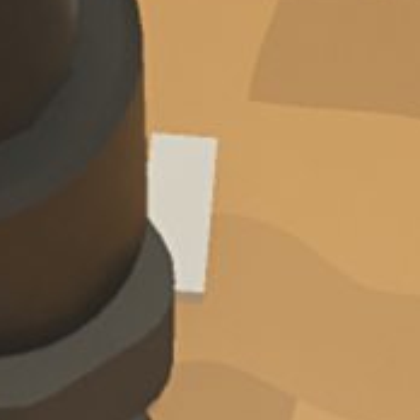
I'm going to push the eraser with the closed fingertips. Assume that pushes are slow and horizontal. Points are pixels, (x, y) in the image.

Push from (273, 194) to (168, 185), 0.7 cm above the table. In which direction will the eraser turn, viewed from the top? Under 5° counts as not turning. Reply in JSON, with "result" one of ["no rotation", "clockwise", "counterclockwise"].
{"result": "counterclockwise"}
